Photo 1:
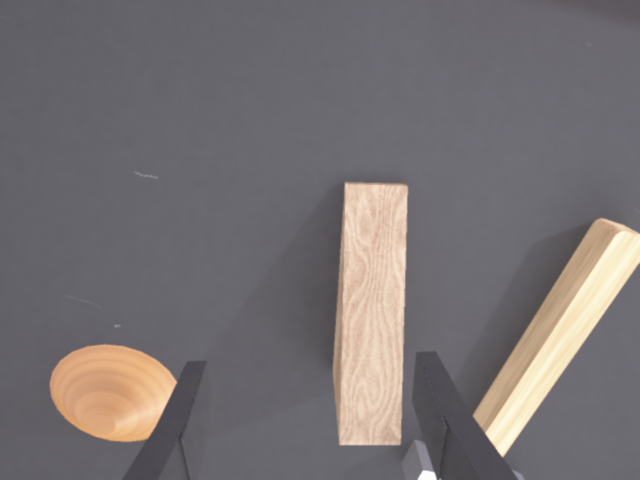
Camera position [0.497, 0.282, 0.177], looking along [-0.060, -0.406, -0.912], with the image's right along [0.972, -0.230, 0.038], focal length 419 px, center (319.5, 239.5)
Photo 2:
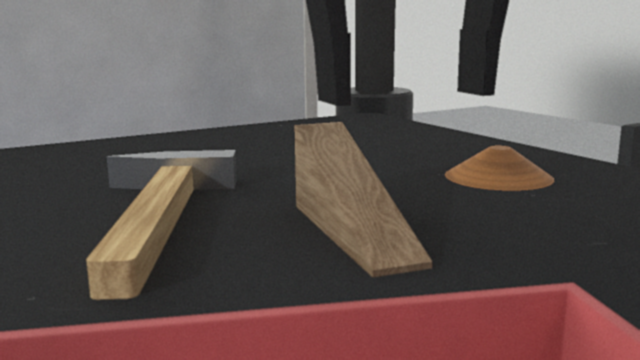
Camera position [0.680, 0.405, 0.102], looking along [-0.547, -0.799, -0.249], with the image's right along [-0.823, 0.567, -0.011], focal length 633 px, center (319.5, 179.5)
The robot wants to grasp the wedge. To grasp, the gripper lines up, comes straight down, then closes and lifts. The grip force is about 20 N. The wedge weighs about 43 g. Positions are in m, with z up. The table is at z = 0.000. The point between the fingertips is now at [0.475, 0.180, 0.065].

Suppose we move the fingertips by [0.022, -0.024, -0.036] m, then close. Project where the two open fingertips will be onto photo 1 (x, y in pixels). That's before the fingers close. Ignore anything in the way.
[292, 355] and [448, 349]

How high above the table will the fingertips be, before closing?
0.028 m

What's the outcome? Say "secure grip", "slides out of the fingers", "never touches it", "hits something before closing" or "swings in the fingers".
secure grip

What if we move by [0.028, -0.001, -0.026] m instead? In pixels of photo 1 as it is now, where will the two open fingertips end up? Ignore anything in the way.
[291, 326] and [466, 319]

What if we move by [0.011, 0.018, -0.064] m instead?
[249, 251] and [399, 246]
